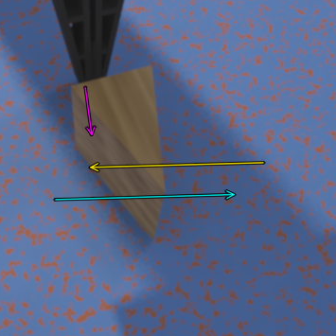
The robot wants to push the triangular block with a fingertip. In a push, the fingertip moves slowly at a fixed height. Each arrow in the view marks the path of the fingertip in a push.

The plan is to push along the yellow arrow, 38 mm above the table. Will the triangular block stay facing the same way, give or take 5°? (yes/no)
no
